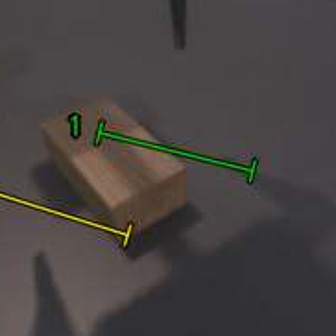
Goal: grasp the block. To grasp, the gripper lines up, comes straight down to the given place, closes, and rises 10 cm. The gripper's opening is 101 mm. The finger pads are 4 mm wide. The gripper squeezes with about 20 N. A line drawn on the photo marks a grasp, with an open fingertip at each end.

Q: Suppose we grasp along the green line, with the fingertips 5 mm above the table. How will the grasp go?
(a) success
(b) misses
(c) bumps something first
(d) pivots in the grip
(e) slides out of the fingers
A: c
